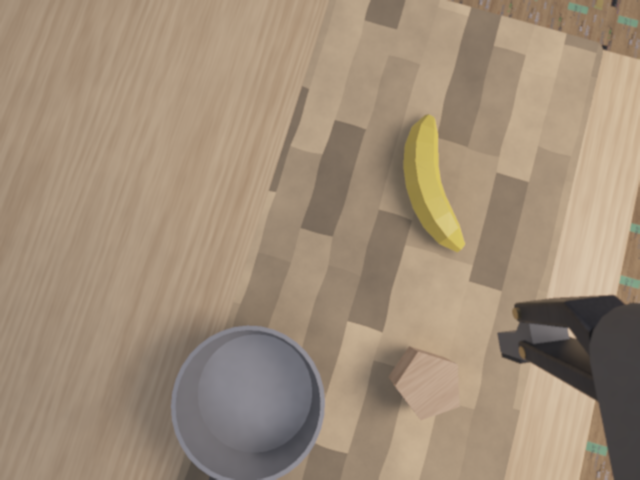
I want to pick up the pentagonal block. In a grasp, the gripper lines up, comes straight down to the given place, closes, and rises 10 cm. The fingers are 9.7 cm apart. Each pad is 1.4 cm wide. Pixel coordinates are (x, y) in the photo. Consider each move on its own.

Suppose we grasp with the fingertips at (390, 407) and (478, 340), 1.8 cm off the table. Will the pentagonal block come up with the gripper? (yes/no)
yes

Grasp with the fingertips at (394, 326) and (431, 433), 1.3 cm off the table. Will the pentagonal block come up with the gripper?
Yes

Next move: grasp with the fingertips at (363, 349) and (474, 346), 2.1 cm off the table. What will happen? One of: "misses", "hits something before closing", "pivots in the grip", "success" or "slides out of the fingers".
slides out of the fingers
